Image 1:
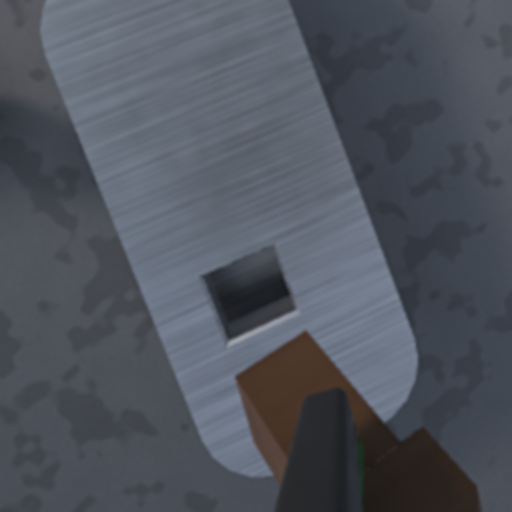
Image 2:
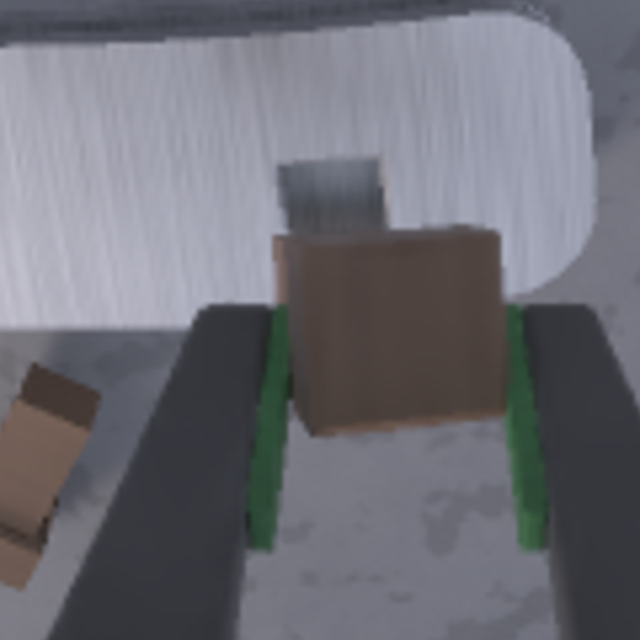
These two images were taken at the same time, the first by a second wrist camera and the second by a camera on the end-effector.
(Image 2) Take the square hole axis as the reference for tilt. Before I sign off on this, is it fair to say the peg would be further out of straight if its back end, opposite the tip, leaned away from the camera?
No
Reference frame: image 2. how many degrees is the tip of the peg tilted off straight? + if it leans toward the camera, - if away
-19.5°
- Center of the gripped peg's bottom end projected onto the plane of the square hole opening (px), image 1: (267, 281)
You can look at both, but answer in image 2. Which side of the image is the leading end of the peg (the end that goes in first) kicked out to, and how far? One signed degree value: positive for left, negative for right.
9.6°
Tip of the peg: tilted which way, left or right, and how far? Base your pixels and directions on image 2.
9.6° to the left
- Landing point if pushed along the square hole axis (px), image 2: (323, 183)
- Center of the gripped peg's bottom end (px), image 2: (329, 283)
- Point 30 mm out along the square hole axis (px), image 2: (344, 324)
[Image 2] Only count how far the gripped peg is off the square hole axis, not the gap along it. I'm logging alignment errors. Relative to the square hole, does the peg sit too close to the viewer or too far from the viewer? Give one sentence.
It sits too close to the viewer.
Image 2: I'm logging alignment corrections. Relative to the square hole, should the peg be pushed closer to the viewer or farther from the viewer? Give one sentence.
It should be pushed farther from the viewer.
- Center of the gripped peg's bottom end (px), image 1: (280, 385)
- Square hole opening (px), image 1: (250, 295)
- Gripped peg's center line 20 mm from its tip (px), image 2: (371, 311)
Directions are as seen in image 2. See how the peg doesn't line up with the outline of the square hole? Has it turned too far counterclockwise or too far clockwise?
clockwise
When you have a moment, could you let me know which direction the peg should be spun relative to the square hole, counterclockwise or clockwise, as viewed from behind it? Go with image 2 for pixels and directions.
Counterclockwise
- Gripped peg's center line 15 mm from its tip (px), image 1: (337, 465)
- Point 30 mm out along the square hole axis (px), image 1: (260, 419)
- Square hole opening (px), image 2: (334, 207)
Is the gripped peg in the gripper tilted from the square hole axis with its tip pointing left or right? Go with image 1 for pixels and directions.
Left
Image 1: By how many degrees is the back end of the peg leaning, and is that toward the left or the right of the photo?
20.9°, toward the right.
